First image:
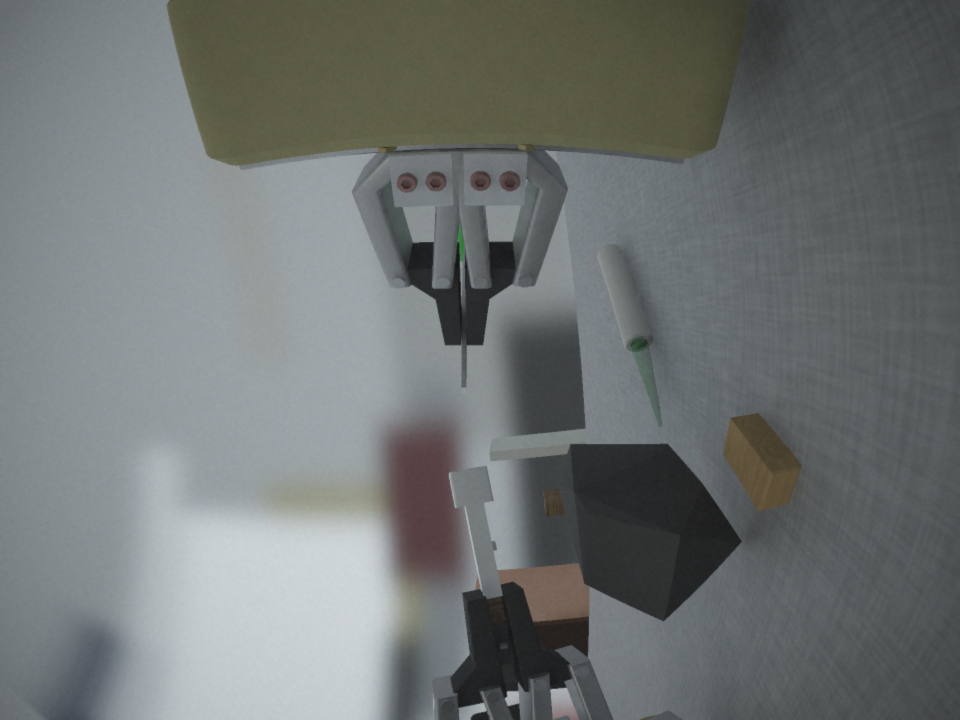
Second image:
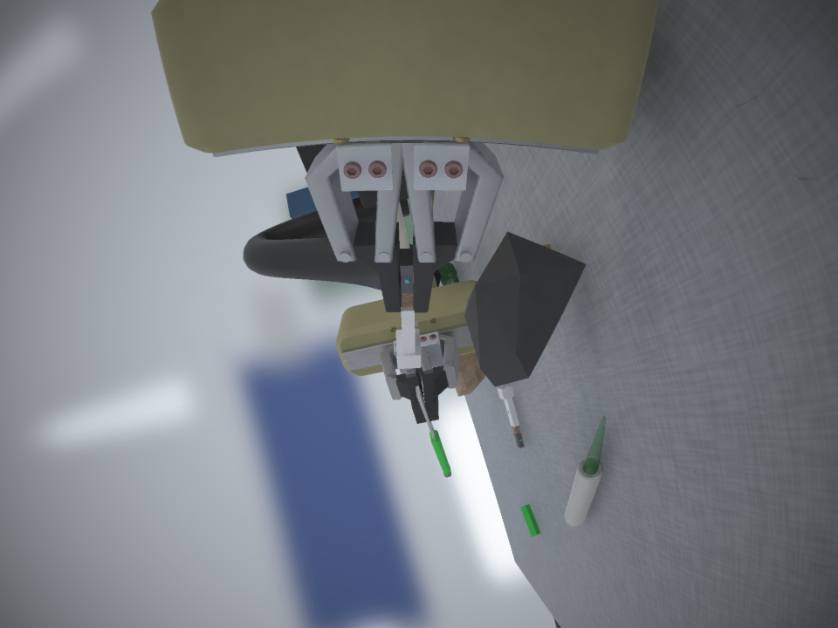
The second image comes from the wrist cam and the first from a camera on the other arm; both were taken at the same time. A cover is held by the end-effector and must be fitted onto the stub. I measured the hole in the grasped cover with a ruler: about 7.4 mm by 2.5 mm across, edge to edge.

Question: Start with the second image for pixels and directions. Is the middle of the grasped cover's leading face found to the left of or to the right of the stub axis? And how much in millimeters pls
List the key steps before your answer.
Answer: Leading end at (408, 355), stub at (417, 390)
Gap along the axis ≈ 31.0 mm
Pushed straight on, it lands at (419, 386)
Its miss has a component of 3.0 px to the right
Scale that way ≈ 1.63 px/mm
Offset = 3.0 / 1.63 = 1.8 mm
=> 1.8 mm right
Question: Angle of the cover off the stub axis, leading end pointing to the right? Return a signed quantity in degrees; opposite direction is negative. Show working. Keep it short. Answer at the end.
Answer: Leading end at (408, 355)
50 mm back along its center line: (406, 291)
If it were straight, that would be at (385, 288)
The difference has a component of 18.8 px to the right
At about 2.2 px/mm, that's 18.8 / 2.2 = 8.5 mm
Its tail end leans asin(8.5 / 50) = 10° that way, so its leading end points to the left
=> -10
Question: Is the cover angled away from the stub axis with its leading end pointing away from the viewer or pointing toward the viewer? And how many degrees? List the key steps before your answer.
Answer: Leading end at (408, 355)
50 mm back along its center line: (406, 291)
If it were straight, that would be at (385, 288)
The difference has a component of 8.1 px toward the viewer
At about 1.4 px/mm, that's 8.1 / 1.4 = 5.8 mm
Its tail end leans asin(5.8 / 50) = 7° that way, so its leading end points away from the viewer
=> 7° away
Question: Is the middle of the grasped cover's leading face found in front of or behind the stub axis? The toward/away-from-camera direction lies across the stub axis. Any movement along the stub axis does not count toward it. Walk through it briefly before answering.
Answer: The second image: leading end at (408, 355), stub at (417, 390)
The first image: leading end at (466, 470), stub at (463, 390)
Let g be the gap along the axis, d the offset away from the second image's camera, and s the offset to the right in the second image
s ≈ 1.8 mm
In the second image it looks 20.1 mm out along the axis: 0.57 g + 0.82 d - 0.01 s = 20.1
In the first image it looks 28.1 mm out along the axis: 0.94 g - 0.33 d - 0.07 s = 28.1
Solving: g = 31.1 mm, d = 2.9 mm
=> behind
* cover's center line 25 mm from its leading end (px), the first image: (480, 540)
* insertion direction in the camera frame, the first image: [0.00, -0.92, 0.40]
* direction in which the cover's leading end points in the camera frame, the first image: [-0.19, -0.93, 0.31]
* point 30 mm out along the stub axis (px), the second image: (407, 361)
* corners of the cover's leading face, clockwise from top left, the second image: (396, 343), (419, 342), (421, 368), (397, 369)
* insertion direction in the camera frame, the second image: [0.20, 0.69, 0.70]
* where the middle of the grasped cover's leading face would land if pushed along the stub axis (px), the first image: (467, 387)
